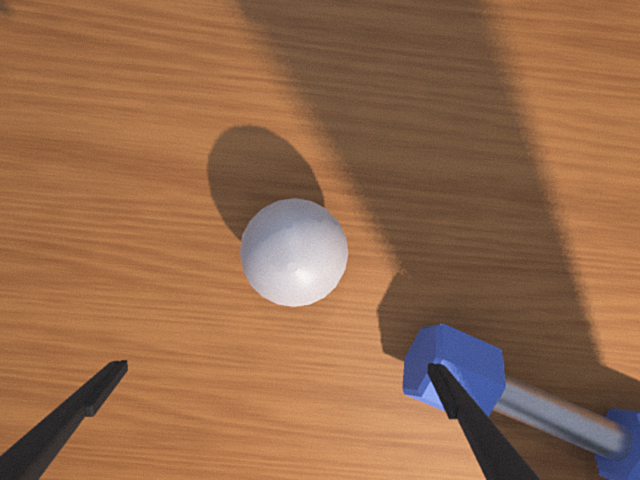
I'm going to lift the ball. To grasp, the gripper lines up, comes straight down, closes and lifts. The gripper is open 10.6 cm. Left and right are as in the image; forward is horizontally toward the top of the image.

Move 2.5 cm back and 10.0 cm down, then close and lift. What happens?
The fingers miss it, and close on air.
